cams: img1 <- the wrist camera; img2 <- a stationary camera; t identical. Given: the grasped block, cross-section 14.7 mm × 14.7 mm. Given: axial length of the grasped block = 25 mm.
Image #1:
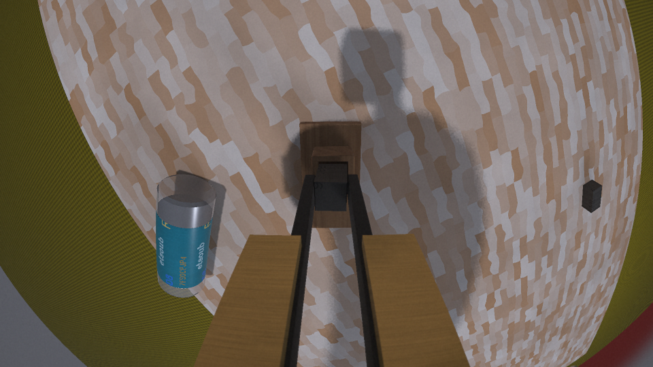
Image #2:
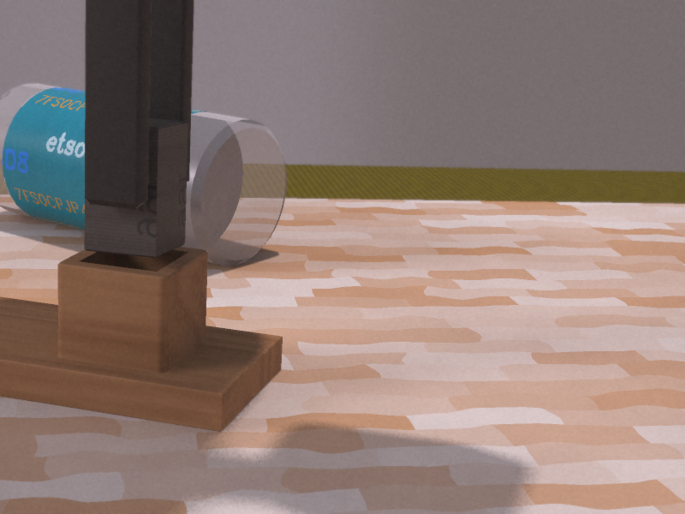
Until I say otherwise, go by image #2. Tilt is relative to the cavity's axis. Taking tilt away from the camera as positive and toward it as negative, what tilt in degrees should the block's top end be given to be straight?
-3°
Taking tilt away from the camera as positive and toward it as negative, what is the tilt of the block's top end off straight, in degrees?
+3°
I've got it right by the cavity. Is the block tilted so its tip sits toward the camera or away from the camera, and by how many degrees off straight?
Tip toward the camera, 3°
